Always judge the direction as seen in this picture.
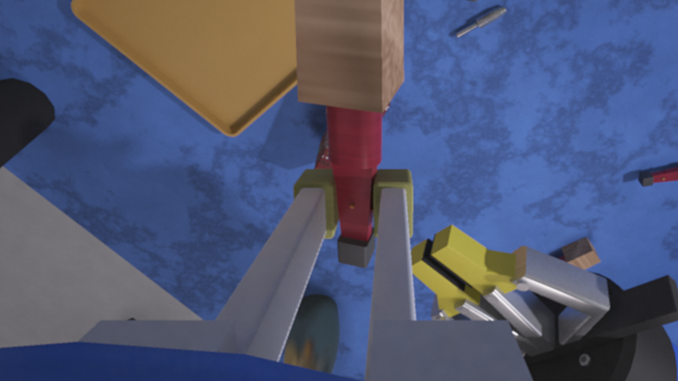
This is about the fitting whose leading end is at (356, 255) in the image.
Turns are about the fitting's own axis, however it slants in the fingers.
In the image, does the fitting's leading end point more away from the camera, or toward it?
away
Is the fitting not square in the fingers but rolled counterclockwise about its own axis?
no
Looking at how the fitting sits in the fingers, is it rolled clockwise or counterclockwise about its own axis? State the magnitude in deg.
clockwise, 15°
